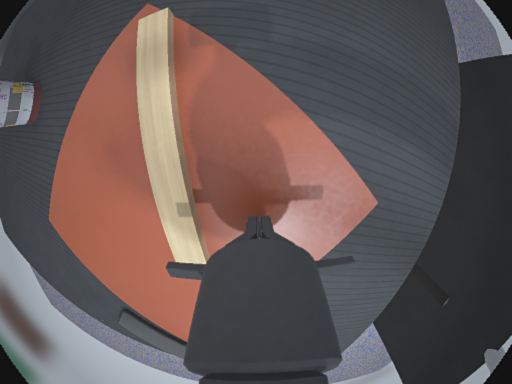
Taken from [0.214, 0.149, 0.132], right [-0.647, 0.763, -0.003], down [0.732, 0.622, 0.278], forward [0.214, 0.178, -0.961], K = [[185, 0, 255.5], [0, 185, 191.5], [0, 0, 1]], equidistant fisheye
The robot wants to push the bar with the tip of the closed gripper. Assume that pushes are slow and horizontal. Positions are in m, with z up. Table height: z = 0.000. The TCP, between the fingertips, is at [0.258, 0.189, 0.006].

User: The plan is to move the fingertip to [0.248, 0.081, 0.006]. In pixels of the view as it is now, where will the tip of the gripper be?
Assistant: [157, 121]

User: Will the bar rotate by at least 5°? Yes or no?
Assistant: No

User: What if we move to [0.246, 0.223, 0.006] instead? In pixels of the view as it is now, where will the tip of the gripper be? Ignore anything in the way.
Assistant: [302, 235]

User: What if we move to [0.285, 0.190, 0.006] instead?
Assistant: [238, 245]

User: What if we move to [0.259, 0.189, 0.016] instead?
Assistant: [258, 228]

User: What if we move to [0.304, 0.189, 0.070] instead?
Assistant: [208, 320]
